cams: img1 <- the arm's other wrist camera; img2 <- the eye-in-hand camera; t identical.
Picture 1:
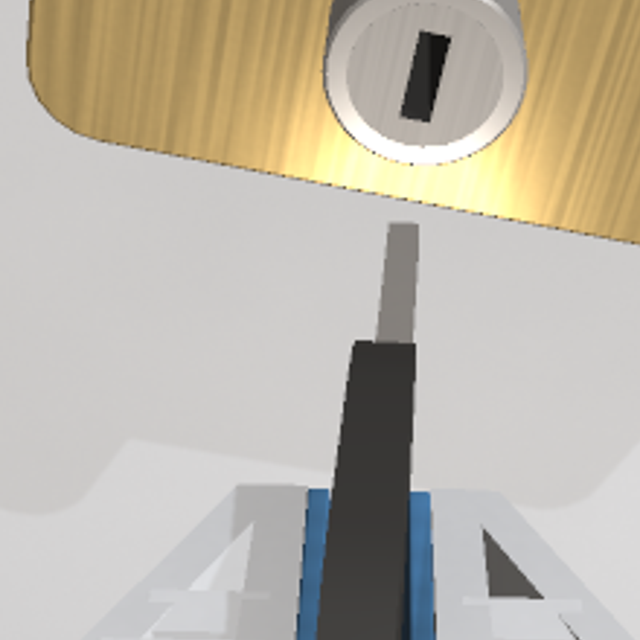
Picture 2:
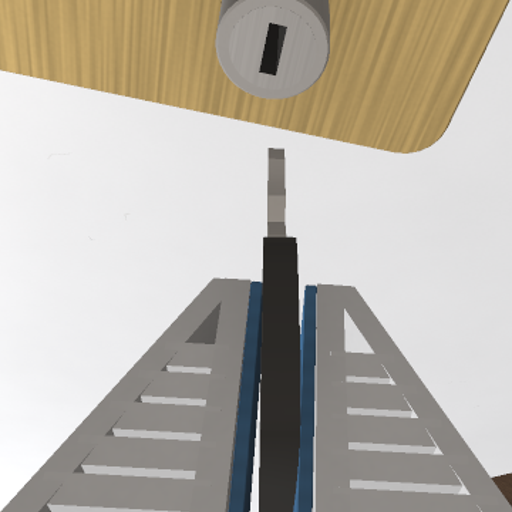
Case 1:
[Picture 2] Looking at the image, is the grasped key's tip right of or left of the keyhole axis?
Right

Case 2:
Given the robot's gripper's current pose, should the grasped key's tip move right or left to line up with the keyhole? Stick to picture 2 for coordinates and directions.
Left

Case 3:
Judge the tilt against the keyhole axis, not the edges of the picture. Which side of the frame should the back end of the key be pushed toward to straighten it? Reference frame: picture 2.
Left

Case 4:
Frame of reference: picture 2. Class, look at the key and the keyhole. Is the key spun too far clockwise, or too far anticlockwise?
anticlockwise

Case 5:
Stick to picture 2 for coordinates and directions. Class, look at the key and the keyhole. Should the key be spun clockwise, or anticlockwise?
clockwise

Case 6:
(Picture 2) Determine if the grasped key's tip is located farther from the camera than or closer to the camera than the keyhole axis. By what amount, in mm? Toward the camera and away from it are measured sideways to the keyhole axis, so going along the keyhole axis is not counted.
0.8 mm closer
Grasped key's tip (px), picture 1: (404, 246)
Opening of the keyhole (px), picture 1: (425, 77)
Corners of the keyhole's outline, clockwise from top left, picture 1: (419, 30), (451, 36), (430, 122), (399, 116)
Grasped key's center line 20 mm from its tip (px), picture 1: (387, 429)
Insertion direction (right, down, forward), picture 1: [0.02, -0.54, 0.84]
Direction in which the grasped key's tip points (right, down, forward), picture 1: [0.06, -0.54, 0.84]
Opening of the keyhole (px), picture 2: (272, 49)
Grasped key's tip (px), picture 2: (276, 155)
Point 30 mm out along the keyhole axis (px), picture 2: (263, 176)
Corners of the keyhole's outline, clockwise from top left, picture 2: (269, 22), (287, 26), (275, 75), (259, 71)
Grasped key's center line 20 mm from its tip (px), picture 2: (276, 267)
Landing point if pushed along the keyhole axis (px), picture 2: (282, 45)
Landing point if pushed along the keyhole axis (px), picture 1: (407, 85)

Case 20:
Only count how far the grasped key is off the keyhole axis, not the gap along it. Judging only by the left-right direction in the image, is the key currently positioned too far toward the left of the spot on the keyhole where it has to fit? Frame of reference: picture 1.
Yes

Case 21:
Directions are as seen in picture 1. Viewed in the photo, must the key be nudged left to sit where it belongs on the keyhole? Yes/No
No

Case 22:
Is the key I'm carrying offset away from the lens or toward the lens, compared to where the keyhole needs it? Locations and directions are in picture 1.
It's offset away from the lens.

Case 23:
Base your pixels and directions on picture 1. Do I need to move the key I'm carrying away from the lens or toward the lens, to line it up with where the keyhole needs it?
I need to move it toward the lens.
